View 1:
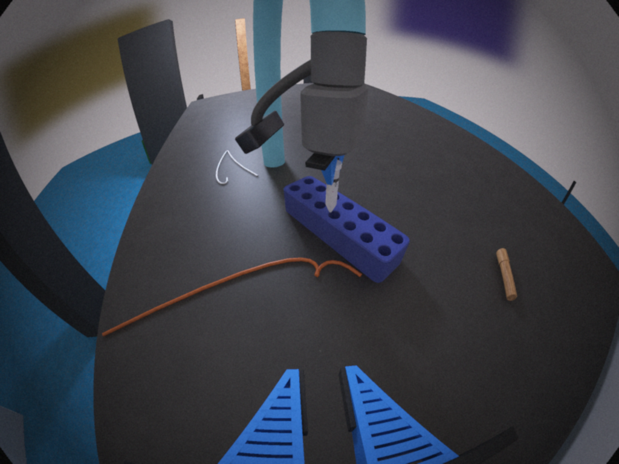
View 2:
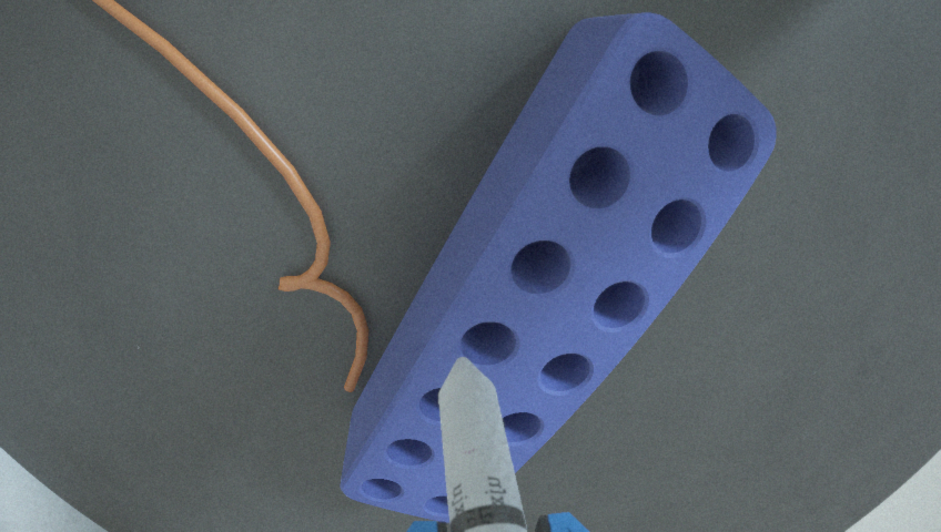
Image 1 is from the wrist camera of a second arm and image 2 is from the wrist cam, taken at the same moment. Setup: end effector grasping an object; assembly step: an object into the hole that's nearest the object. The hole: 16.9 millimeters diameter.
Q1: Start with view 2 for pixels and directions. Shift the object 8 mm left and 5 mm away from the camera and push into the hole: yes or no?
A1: No. That move goes the wrong way. Tilt the object's back end 2° left, pivoting on its tip. Move the object 8 mm right and 5 mm away from the camera. Then guide it straight in.
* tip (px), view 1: [330, 211]
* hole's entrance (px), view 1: [334, 214]
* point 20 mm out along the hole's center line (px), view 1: [335, 203]
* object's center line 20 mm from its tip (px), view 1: [331, 199]
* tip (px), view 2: [462, 361]
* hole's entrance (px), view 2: [488, 346]
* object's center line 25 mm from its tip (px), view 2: [472, 431]
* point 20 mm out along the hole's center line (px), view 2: [496, 393]
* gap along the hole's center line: 11 mm
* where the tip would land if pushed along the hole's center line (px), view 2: [460, 337]
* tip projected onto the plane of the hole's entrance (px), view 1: [329, 217]
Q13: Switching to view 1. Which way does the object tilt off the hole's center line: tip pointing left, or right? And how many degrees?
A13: 1° left
